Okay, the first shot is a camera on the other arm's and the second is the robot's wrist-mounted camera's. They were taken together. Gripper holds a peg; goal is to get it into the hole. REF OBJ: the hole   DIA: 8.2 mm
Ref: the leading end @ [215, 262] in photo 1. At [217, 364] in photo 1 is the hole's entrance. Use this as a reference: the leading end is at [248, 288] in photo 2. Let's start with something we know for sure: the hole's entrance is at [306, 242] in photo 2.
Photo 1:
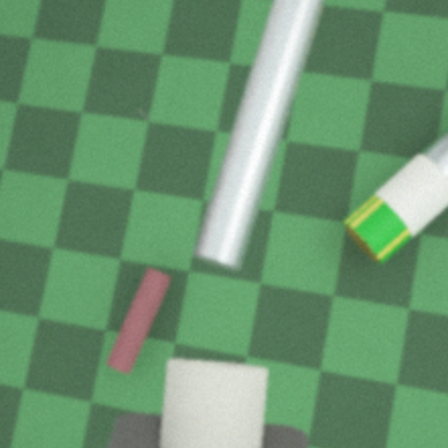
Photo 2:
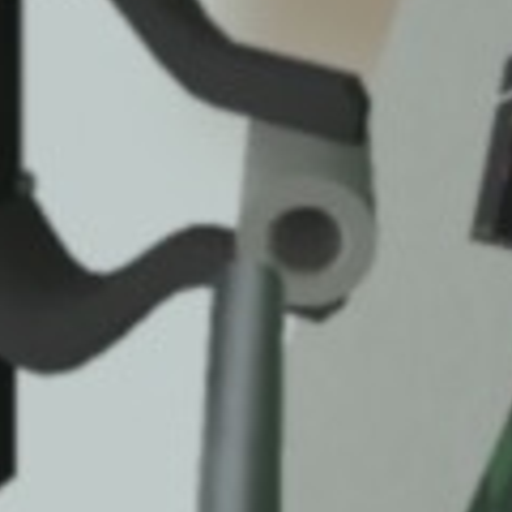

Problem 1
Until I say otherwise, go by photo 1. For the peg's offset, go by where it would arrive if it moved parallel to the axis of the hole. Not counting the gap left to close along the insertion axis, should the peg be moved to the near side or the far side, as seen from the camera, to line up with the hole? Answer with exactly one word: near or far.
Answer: far
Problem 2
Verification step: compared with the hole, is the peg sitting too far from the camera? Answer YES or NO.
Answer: NO
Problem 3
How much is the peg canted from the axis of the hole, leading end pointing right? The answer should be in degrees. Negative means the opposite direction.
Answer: -12
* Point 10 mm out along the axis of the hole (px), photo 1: [223, 300]
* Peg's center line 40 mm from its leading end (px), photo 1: [295, 13]
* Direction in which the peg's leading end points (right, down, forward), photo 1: [-0.30, 0.95, -0.08]
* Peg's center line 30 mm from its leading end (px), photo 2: [238, 509]
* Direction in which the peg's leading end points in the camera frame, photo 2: [0.00, -0.68, 0.73]
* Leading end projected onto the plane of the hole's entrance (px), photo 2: [254, 223]
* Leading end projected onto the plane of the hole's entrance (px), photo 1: [206, 365]
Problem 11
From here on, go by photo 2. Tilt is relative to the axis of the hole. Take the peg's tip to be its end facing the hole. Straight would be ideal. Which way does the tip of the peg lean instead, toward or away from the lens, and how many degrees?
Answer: Toward the lens, 13°
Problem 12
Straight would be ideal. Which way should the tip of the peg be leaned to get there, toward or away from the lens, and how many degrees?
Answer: Away from the lens, 13°
